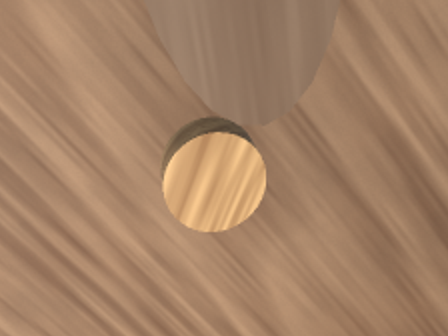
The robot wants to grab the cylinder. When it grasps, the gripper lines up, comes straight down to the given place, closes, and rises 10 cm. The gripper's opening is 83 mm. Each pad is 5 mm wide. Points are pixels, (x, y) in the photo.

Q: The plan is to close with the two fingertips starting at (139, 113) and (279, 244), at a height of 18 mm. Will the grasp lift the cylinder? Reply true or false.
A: true
